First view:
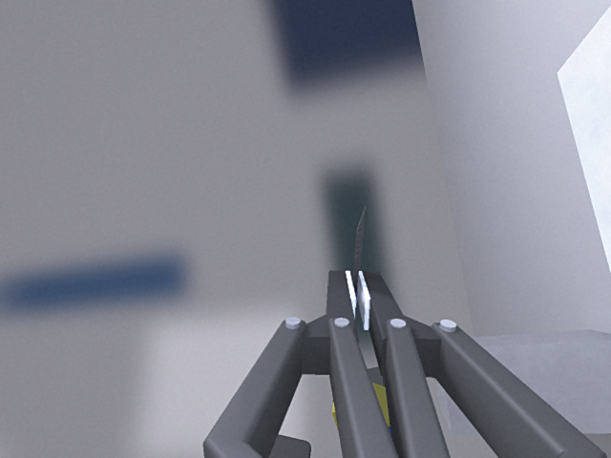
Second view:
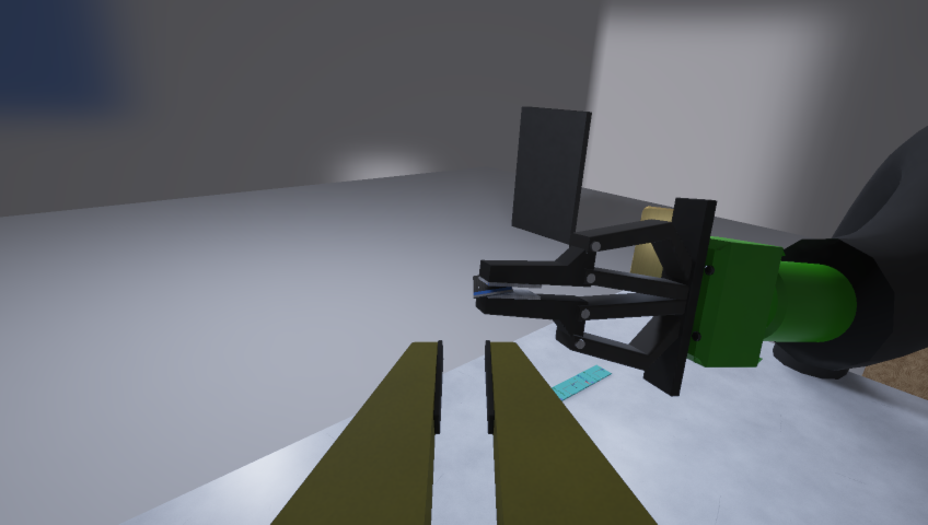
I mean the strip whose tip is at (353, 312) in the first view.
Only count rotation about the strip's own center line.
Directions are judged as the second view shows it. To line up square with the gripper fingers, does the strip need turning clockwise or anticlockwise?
Clockwise
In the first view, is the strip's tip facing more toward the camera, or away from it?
Away
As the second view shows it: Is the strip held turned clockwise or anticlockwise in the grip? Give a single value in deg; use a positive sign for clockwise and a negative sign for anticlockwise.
-16
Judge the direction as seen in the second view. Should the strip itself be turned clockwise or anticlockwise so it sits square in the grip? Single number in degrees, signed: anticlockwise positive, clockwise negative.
-16
